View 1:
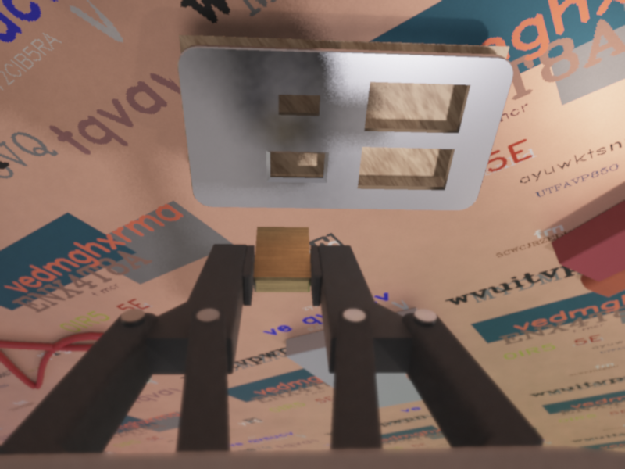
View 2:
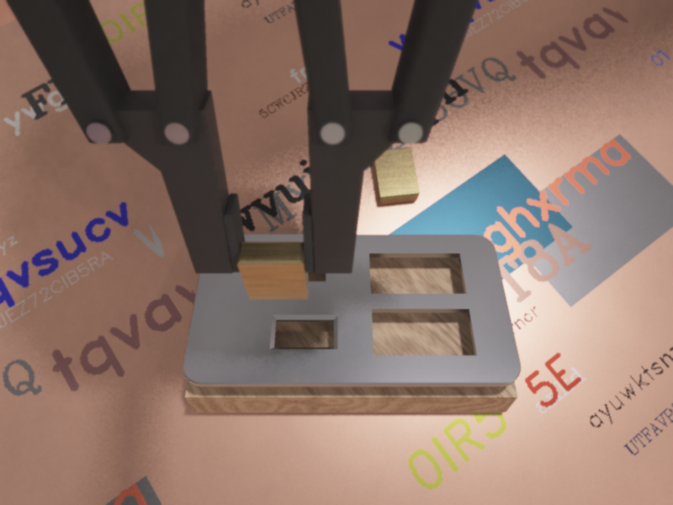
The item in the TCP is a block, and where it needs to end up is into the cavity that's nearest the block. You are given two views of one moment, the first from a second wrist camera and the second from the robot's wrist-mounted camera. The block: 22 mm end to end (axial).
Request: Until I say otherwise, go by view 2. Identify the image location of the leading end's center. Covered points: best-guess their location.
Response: (279, 290)
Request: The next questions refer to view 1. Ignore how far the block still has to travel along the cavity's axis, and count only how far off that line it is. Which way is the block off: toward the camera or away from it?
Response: Away from the camera, 4.3 mm.
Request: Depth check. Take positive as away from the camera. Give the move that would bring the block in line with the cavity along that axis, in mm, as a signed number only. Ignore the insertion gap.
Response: -4.3
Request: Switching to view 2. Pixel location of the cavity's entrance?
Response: (304, 331)
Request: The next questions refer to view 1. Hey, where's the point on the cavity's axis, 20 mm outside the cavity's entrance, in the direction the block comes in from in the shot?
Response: (298, 197)
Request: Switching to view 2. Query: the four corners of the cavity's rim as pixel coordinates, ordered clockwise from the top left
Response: (275, 318), (333, 318), (333, 345), (273, 345)
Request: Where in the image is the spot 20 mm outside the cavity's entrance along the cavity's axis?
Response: (301, 301)
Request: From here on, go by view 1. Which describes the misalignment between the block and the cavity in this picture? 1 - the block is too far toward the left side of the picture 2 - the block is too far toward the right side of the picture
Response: 1
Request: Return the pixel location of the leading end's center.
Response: (282, 232)
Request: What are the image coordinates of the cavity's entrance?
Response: (297, 167)
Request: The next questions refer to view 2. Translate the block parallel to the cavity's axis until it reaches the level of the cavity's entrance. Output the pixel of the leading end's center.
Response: (288, 343)
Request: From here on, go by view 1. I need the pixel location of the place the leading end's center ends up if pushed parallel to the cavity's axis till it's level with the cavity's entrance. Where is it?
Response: (283, 177)
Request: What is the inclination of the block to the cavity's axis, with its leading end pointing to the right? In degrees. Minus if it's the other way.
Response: 0
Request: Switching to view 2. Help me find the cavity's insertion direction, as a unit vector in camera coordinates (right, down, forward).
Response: [0.00, 0.58, 0.81]
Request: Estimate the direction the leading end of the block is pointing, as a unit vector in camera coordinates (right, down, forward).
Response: [0.00, 0.49, 0.87]
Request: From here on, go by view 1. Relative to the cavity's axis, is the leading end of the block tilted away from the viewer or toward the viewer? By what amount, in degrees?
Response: toward, 6°
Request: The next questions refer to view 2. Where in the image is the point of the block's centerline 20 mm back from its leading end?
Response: (271, 255)
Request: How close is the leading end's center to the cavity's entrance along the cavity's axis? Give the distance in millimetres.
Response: 33.7 mm
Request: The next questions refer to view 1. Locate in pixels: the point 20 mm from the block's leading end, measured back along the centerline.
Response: (282, 281)
